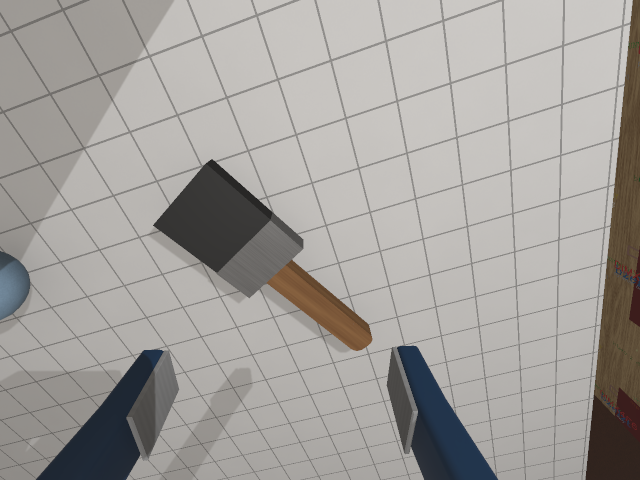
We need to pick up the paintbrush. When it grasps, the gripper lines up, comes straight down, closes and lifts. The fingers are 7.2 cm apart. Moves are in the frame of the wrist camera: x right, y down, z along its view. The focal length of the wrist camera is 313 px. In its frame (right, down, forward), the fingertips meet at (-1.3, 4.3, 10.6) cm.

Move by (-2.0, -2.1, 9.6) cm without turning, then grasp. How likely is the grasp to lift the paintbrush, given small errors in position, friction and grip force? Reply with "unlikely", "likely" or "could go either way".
could go either way

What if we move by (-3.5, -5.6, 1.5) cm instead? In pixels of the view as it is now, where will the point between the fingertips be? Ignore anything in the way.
(196, 207)

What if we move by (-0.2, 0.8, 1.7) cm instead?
(282, 371)

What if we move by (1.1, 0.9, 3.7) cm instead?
(316, 355)

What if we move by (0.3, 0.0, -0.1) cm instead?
(291, 369)

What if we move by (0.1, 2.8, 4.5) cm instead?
(296, 387)

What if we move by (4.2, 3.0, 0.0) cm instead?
(408, 455)

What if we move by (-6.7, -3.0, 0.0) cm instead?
(85, 277)

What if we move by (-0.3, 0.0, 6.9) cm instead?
(292, 317)
